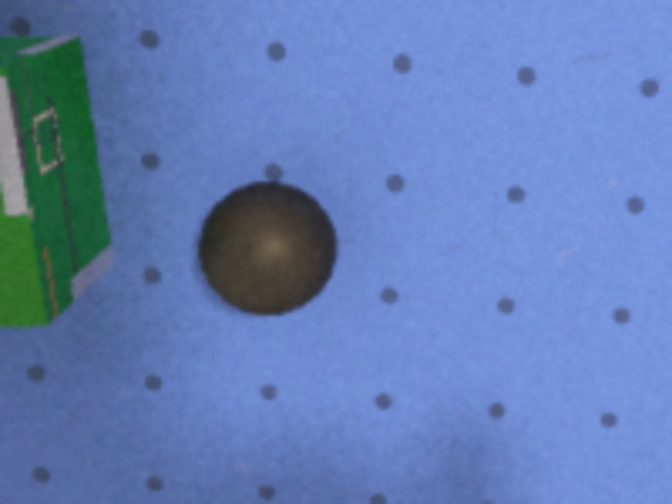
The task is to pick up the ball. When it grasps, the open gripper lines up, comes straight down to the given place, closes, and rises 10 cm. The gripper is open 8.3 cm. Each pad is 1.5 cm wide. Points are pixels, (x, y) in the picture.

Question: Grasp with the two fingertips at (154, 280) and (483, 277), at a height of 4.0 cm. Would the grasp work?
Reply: No.
